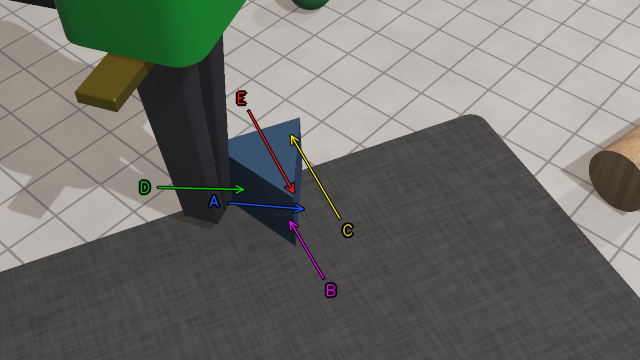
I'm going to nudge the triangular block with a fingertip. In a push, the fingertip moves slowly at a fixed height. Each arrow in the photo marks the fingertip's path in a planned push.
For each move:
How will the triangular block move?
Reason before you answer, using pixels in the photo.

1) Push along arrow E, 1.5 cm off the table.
Center of mass: (270, 177)
Path: (248, 110) to (293, 192)
Looking along the push, its line passes 0.8 cm left of the center of mass.
Pushing on the left turns it clockwise.
Answer: It slides, and turns clockwise by about 45° (seen from above).
